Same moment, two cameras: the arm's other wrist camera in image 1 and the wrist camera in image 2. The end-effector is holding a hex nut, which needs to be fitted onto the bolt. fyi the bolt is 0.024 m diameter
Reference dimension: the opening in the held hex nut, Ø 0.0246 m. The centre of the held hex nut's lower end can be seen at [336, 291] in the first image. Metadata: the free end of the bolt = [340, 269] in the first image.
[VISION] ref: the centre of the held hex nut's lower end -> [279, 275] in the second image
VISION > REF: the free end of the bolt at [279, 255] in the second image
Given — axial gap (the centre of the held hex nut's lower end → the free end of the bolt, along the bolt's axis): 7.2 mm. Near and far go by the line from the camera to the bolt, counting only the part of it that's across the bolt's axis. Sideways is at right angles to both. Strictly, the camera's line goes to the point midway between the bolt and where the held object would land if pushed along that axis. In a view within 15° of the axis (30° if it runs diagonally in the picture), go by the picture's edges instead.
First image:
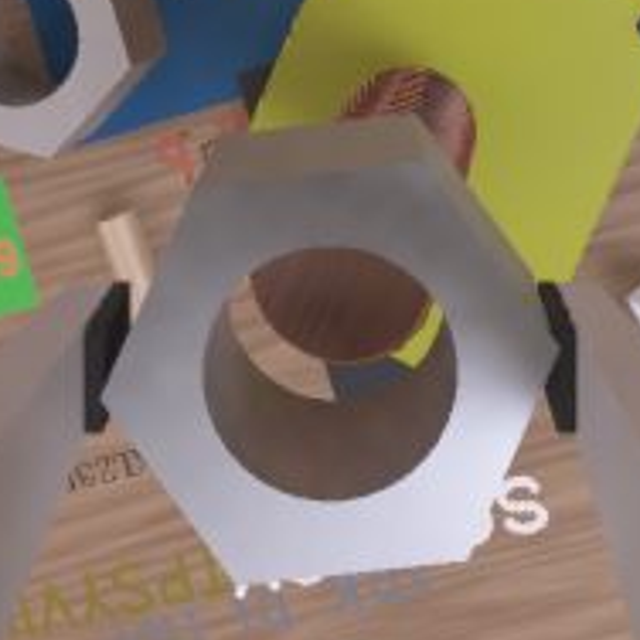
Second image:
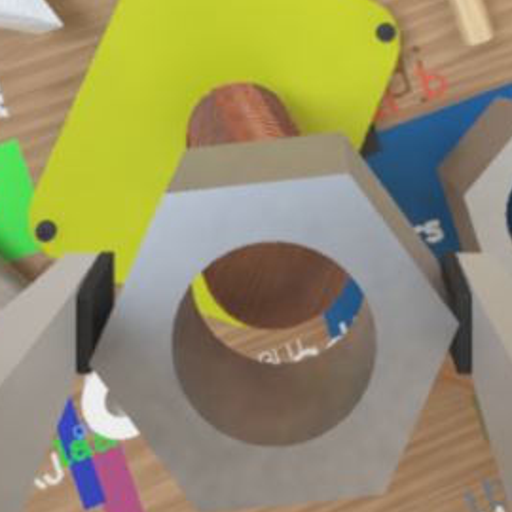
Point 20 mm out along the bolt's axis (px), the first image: [304, 337]
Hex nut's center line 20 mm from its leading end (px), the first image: [330, 371]
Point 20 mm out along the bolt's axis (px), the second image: [299, 315]
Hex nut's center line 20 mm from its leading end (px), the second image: [274, 342]
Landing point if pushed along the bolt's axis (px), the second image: [272, 255]
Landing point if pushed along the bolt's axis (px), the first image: [347, 269]
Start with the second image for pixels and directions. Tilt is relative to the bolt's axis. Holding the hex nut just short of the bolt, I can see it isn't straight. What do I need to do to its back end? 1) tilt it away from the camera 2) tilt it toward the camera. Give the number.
1
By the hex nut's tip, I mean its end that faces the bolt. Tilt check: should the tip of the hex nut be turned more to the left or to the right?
left
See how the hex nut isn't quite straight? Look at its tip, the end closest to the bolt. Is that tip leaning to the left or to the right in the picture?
Right
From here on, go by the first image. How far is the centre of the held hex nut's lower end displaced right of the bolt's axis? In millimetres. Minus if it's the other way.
0.8
